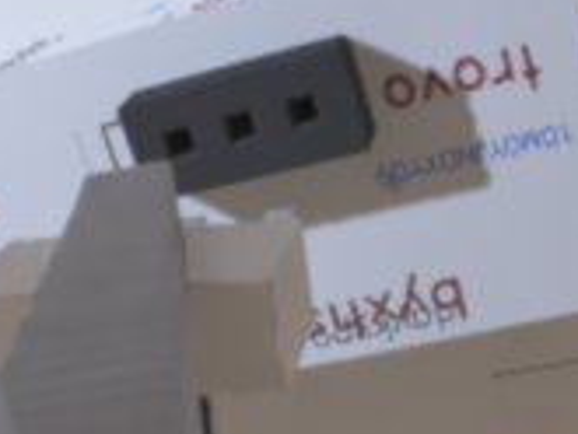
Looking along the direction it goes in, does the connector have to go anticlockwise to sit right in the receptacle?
Yes

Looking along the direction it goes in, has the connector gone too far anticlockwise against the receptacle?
No

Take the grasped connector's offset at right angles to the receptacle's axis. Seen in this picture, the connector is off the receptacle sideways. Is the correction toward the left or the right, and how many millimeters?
Toward the left, 5.0 mm

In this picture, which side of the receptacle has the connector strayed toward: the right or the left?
It has strayed toward the right.

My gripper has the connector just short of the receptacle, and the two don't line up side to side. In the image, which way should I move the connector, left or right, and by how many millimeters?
Left, 5.0 mm

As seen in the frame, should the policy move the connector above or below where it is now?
Below
